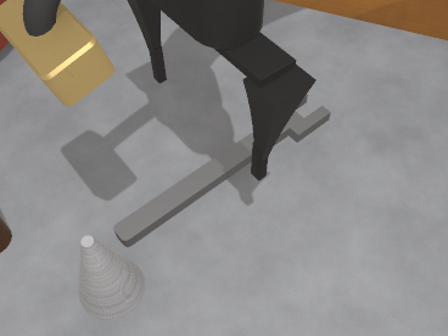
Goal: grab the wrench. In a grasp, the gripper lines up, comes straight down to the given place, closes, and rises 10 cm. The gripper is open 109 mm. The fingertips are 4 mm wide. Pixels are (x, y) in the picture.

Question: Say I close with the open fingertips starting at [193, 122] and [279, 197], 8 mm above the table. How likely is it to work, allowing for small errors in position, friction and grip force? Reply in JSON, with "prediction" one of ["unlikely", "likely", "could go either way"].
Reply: {"prediction": "could go either way"}
